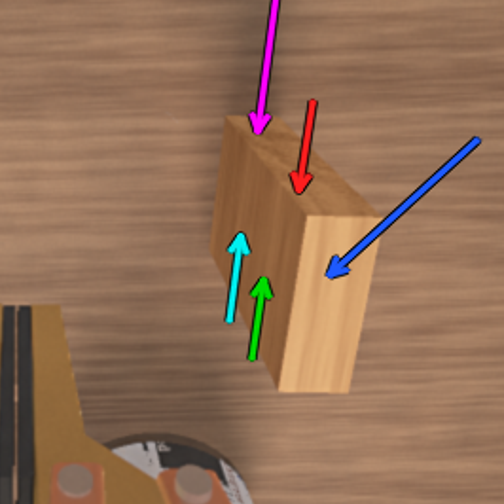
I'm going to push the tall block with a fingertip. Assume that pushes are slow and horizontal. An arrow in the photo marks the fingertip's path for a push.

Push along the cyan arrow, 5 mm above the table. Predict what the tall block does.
It slides along with almost no turn.
